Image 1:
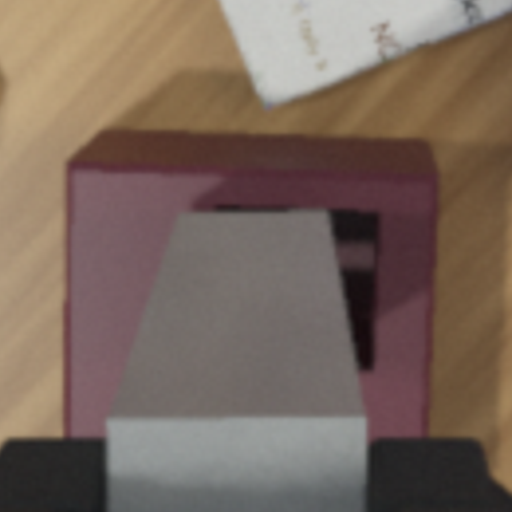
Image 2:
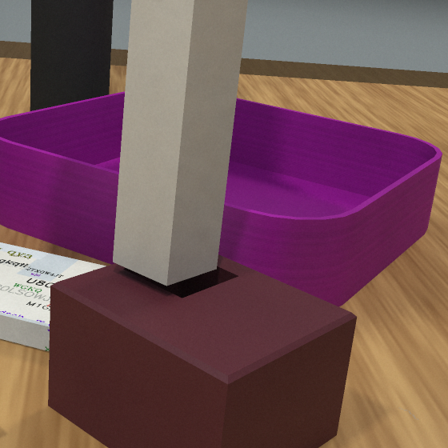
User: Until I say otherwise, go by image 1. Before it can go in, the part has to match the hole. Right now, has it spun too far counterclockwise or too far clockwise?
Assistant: counterclockwise
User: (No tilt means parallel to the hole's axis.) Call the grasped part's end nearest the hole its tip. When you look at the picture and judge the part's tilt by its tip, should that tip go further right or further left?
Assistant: The tip should go further right.
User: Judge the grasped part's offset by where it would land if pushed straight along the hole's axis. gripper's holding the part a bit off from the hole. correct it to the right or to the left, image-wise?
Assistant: to the right
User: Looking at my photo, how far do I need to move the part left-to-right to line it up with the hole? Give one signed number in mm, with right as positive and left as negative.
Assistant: +5.4 mm
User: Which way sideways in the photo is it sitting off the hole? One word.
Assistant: left
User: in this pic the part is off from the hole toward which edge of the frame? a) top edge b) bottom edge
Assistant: a
